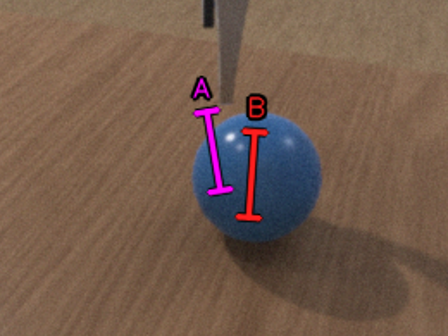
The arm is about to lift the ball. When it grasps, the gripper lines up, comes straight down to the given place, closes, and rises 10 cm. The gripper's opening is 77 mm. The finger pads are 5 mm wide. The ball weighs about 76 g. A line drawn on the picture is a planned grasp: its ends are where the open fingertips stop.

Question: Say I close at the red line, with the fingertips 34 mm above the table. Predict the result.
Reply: It's held firmly, and lifts cleanly.
